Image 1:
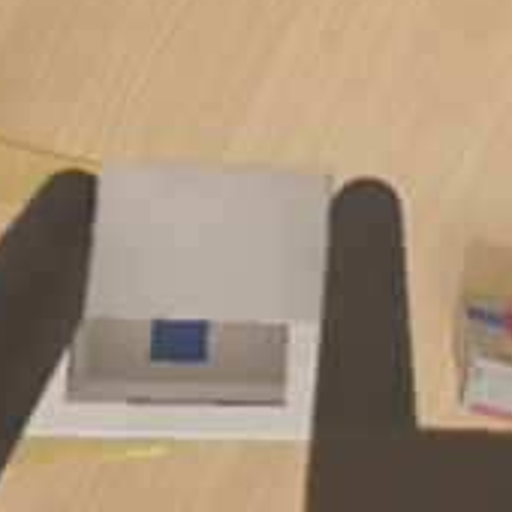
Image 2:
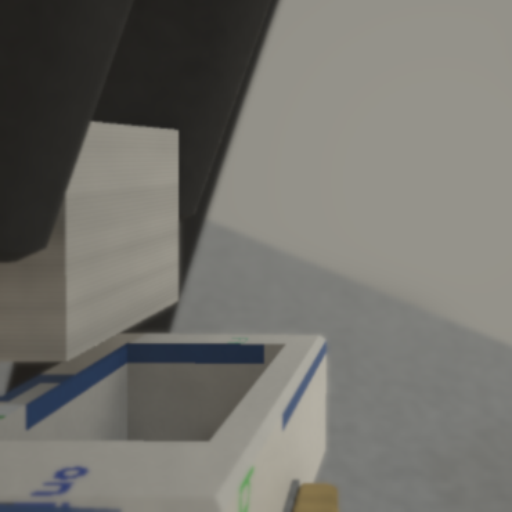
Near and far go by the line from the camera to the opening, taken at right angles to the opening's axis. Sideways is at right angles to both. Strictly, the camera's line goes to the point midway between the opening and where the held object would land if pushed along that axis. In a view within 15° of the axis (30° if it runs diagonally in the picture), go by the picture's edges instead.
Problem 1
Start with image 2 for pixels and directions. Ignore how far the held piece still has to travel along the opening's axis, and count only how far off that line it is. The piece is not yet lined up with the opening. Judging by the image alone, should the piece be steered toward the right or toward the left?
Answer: Toward the right
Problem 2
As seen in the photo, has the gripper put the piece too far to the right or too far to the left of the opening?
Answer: It has put it too far to the left.
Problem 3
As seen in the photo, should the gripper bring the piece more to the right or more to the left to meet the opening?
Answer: It should bring it more to the right.
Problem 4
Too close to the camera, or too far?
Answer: Too far.
